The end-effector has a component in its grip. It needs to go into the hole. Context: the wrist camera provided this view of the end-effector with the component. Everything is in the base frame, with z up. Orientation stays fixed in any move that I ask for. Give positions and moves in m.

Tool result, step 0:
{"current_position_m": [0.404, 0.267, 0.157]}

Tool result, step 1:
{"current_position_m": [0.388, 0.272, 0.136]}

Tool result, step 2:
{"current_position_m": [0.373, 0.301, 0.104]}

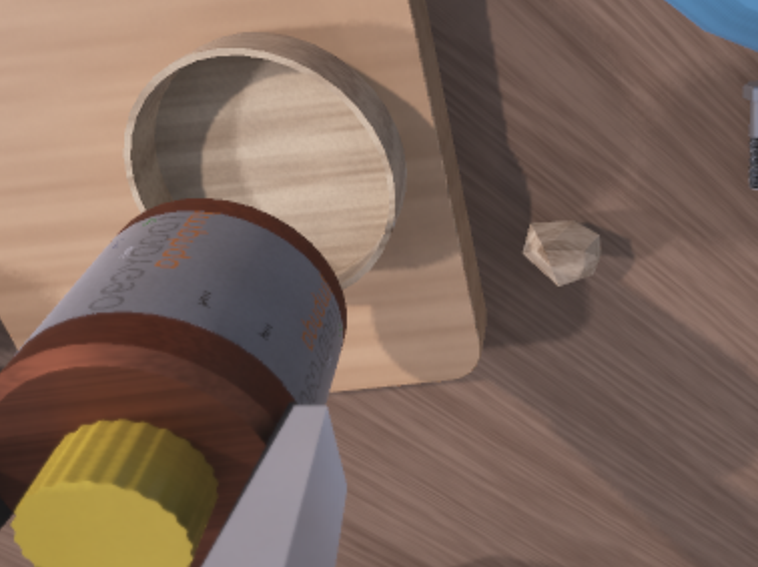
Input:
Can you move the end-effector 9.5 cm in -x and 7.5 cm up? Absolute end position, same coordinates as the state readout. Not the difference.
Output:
[0.278, 0.301, 0.179]
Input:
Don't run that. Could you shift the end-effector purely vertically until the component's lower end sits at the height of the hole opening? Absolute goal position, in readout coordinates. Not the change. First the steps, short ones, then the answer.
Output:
Now at [0.373, 0.301, 0.104]
Move by [0.000, 0.000, -0.029]
x: 0.373 + 0.000 = 0.373
y: 0.301 + 0.000 = 0.301
z: 0.104 - 0.029 = 0.075
=> [0.373, 0.301, 0.075]
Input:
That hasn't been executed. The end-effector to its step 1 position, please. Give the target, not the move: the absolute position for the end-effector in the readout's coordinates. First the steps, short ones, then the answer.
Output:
Now at [0.373, 0.301, 0.104]
Move by [0.015, -0.029, 0.032]
x: 0.373 + 0.015 = 0.388
y: 0.301 - 0.029 = 0.272
z: 0.104 + 0.032 = 0.136
=> [0.388, 0.272, 0.136]
